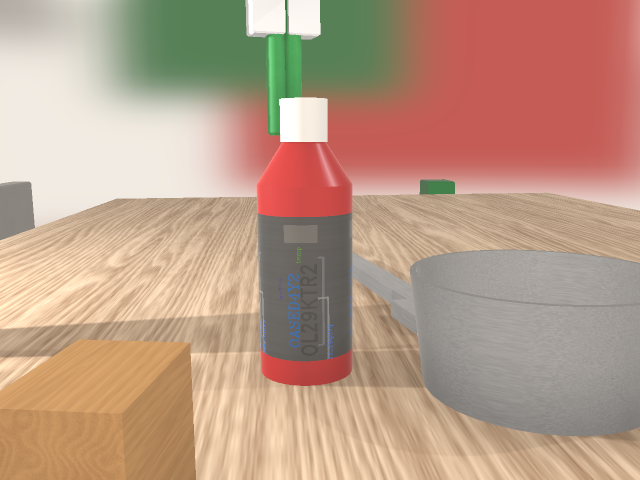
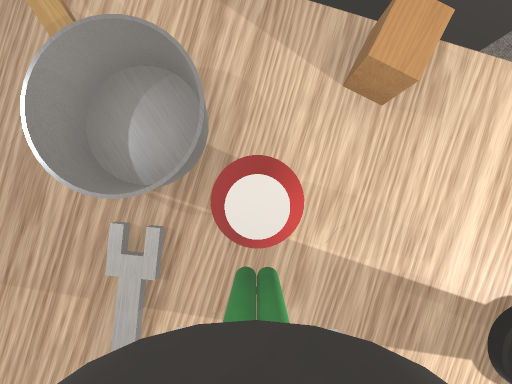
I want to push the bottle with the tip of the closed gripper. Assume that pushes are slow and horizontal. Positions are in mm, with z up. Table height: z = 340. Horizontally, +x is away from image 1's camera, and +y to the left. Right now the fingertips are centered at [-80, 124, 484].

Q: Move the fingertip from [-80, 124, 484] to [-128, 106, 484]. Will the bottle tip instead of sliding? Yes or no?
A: Yes

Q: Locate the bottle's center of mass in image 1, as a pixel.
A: [305, 260]
